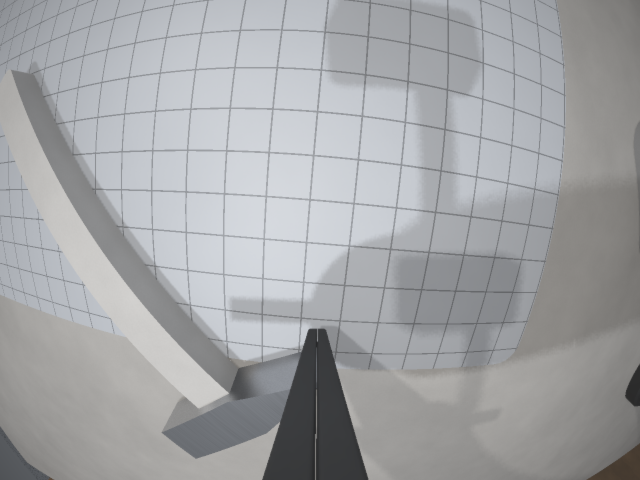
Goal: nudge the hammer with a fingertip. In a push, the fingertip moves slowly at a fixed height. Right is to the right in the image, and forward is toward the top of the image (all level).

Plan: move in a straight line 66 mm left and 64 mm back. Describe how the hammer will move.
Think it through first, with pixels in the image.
The push goes from [317, 333] to [209, 415].
In the image, it goes mostly left.
The center of mass is at [210, 392]. Projected to the push's height, it's at [212, 388].
The push's line passes below the center of mass.
Pushing left, below the center of mass, turns it clockwise.
Answer: It slides, and turns clockwise by about 35° (seen from above).
